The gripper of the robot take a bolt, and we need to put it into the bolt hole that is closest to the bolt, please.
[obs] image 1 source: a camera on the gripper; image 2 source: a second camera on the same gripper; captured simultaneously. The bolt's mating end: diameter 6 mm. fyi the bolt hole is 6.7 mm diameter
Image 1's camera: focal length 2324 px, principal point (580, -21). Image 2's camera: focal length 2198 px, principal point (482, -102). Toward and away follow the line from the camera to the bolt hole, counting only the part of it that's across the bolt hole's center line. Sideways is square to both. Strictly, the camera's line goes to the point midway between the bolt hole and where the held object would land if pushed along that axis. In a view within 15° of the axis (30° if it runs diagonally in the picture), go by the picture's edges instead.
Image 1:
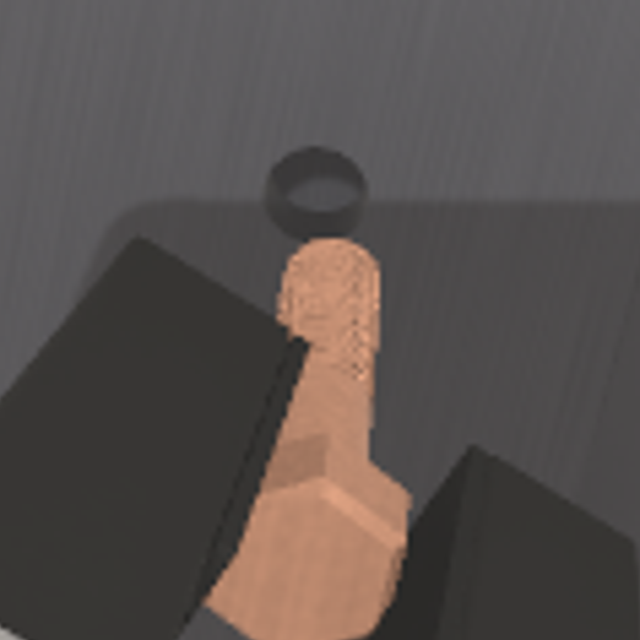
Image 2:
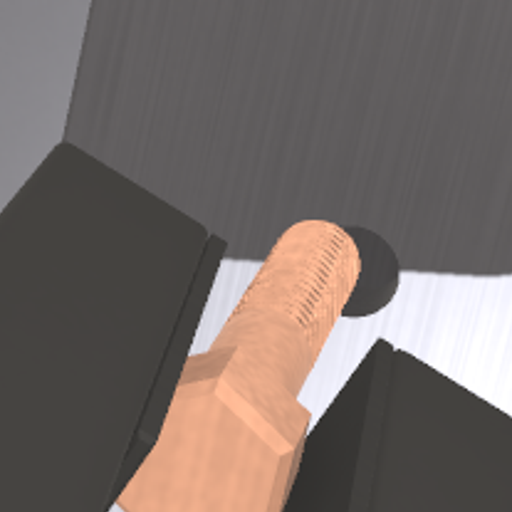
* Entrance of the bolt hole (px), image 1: (315, 195)
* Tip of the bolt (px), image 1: (331, 279)
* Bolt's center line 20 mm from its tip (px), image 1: (314, 449)
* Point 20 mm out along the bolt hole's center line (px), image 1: (291, 339)
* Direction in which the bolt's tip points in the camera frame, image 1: [-0.05, -0.34, 0.94]
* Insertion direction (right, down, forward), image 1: [-0.04, -0.31, 0.95]
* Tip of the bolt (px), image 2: (317, 260)
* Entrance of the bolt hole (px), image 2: (351, 271)
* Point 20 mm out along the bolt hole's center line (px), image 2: (295, 398)
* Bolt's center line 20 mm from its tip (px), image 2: (247, 382)
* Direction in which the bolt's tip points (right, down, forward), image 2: [0.13, -0.19, 0.97]
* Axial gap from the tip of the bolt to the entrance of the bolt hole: 6 mm
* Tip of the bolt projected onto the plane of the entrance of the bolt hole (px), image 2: (333, 228)
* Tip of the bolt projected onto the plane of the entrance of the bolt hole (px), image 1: (337, 239)
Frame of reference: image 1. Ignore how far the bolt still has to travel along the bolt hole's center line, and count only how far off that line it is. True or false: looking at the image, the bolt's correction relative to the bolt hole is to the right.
False
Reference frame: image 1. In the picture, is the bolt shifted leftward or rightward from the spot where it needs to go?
It's shifted rightward.
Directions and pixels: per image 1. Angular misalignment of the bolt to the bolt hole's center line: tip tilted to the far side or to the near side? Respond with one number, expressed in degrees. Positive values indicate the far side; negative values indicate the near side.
-1
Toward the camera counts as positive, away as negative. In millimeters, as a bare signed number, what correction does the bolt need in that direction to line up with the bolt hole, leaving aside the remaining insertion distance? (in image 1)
3
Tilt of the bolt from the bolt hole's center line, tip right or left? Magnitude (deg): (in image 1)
1 degree left
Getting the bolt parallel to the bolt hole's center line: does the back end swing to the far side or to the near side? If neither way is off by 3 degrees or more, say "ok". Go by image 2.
ok
